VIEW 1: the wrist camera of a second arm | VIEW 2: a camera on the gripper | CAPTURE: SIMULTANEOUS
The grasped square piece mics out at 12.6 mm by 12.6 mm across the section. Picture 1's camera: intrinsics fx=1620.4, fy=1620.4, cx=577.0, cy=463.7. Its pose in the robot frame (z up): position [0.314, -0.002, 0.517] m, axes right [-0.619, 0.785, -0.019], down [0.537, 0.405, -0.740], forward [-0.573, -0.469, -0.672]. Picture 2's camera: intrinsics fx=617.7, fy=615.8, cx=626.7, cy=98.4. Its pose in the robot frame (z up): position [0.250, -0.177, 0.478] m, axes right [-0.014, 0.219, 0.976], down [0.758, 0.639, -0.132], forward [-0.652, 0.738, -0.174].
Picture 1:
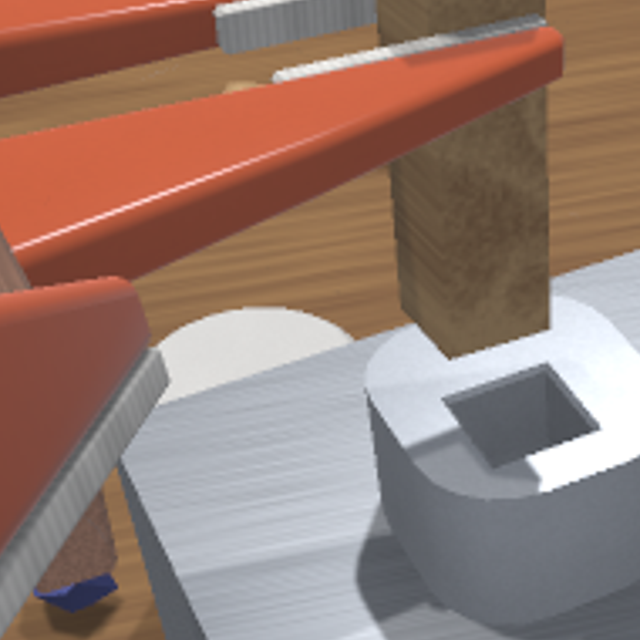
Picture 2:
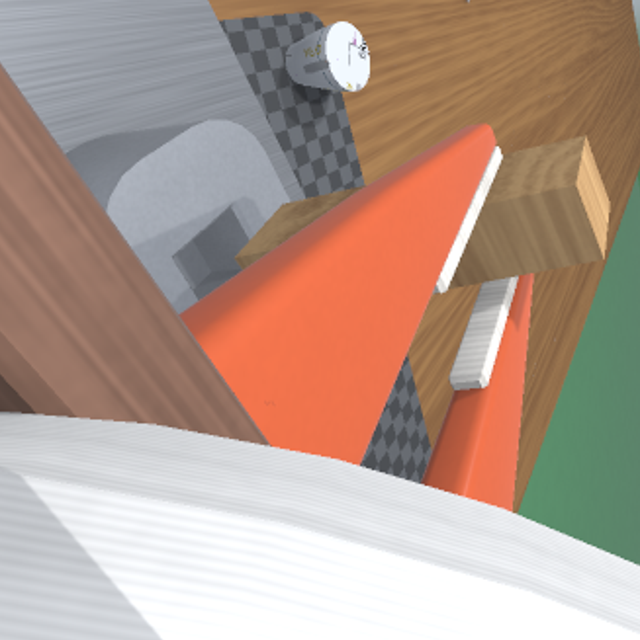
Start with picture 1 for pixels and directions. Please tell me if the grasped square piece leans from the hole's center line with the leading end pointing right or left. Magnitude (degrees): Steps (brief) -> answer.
Leading end at [474, 318]
30 mm back along its center line: [462, 65]
If it were straight, that would be at [456, 78]
The difference has a component of 6.5 px right
At about 9.95 px/mm, that's 6.5 / 9.95 = 0.7 mm
Its tail end leans asin(0.7 / 30) = 1° that way, so its leading end points left
Final answer: left, 1°
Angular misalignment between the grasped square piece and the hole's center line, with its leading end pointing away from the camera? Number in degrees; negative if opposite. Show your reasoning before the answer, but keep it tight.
Leading end at [474, 318]
30 mm back along its center line: [462, 65]
If it were straight, that would be at [456, 78]
The difference has a component of 13.6 px farther from the camera
At about 4.87 px/mm, that's 13.6 / 4.87 = 2.8 mm
Its tail end leans asin(2.8 / 30) = 5° that way, so its leading end points closer to the camera
Final answer: -5
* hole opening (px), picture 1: [520, 413]
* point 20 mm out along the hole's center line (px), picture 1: [513, 275]
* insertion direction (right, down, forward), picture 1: [0.02, 0.74, 0.67]
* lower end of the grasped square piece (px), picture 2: [281, 261]
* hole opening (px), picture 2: [226, 262]
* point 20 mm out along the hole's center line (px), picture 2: [334, 251]
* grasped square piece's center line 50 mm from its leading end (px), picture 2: [591, 195]
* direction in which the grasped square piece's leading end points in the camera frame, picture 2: [-0.96, 0.23, 0.15]
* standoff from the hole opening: 14.1 mm
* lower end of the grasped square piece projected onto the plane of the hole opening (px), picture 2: [202, 268]
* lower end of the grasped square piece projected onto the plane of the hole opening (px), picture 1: [482, 414]
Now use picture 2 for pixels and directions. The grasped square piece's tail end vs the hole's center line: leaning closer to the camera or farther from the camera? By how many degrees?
0°
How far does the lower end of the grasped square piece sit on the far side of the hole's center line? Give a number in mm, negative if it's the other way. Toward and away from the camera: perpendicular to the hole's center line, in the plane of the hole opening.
-4.5
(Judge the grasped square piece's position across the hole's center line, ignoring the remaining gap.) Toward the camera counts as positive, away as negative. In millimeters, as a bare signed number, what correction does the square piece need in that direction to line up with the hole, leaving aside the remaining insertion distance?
-4.5
